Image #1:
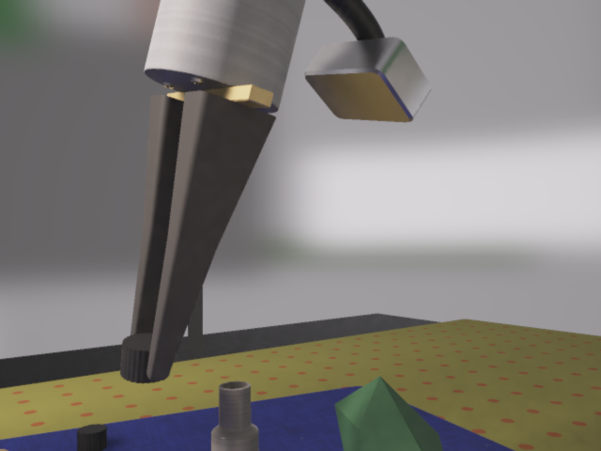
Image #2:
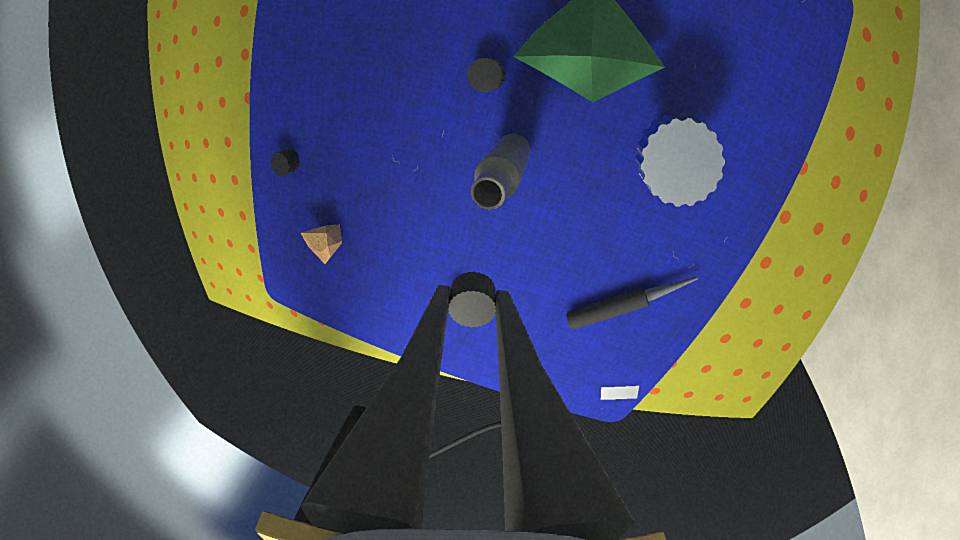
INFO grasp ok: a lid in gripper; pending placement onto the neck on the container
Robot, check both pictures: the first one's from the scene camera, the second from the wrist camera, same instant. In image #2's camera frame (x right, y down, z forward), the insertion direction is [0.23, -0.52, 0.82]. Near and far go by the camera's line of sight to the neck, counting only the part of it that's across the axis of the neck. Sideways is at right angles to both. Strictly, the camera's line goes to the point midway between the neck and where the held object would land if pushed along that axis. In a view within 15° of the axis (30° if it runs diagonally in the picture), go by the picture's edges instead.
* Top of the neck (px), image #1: (234, 385)
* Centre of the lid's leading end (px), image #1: (145, 372)
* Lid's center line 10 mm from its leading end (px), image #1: (147, 351)
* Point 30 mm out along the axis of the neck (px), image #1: (234, 324)
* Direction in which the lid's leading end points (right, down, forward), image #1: [-0.11, 0.98, 0.14]
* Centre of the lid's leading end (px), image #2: (473, 290)
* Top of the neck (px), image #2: (487, 193)
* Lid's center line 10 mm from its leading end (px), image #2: (472, 303)
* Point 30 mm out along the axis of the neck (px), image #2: (471, 221)
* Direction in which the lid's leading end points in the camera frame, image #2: [0.02, -0.55, 0.84]
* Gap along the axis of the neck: 12.8 mm
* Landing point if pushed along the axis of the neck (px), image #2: (479, 275)
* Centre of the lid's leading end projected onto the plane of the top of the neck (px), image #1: (145, 401)

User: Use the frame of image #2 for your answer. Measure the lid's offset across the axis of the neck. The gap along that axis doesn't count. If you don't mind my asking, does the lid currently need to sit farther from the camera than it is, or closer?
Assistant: closer

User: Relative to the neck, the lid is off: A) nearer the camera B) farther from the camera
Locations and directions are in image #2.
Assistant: B

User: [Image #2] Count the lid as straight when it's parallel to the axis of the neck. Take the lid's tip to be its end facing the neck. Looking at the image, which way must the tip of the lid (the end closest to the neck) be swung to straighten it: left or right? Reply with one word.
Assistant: right

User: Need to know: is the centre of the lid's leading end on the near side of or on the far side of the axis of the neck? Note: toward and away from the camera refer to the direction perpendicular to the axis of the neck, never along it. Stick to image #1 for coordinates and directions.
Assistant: Near side

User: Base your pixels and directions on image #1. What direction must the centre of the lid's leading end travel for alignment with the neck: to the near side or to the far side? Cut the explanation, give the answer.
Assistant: Far side
